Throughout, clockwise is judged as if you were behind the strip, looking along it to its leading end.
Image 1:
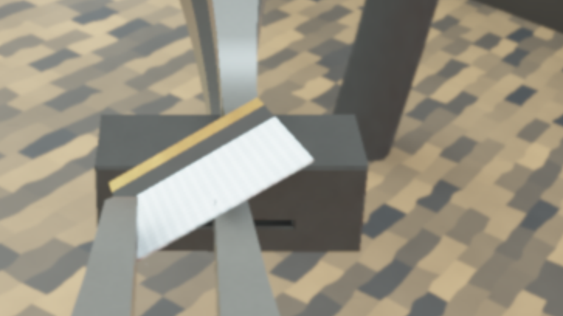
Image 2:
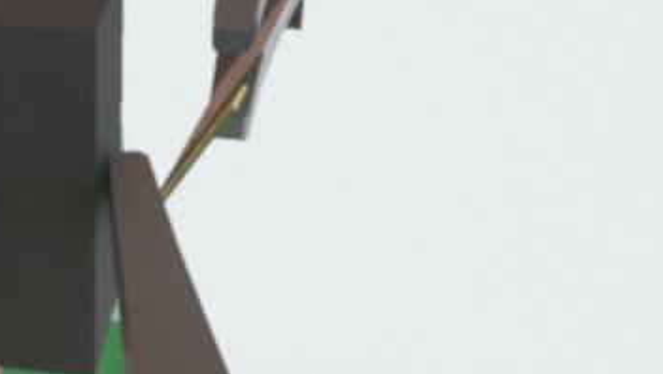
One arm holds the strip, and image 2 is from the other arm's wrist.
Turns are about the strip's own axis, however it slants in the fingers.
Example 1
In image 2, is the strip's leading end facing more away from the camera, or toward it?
Toward
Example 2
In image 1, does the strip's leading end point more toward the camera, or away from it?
Away
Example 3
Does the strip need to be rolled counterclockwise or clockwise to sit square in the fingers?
Clockwise
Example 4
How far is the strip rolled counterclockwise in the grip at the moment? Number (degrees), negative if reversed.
+29
